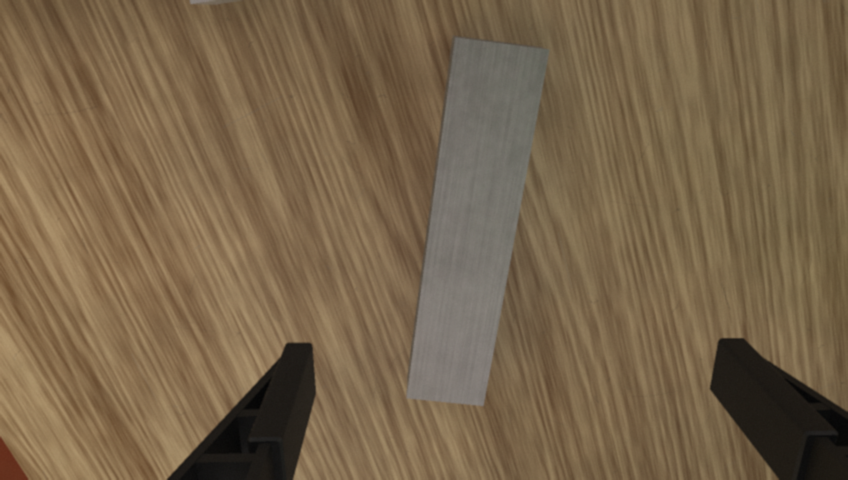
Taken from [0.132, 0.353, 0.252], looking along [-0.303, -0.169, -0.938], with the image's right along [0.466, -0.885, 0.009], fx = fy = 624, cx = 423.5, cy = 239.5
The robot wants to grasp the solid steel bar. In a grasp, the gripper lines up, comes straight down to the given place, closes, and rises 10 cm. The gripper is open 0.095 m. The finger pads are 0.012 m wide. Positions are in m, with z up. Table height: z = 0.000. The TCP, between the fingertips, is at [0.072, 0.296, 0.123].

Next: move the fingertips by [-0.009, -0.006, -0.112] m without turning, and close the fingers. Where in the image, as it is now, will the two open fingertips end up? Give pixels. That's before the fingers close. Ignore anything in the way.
[361, 243] and [591, 241]

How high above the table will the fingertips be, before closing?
0.011 m

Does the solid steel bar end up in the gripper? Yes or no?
Yes

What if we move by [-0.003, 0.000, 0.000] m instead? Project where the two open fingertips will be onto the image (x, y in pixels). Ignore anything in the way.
[309, 378] and [704, 374]

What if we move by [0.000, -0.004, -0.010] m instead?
[334, 353] and [707, 349]

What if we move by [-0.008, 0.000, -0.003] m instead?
[303, 386] and [688, 382]

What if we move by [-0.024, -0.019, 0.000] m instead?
[345, 471] and [717, 467]
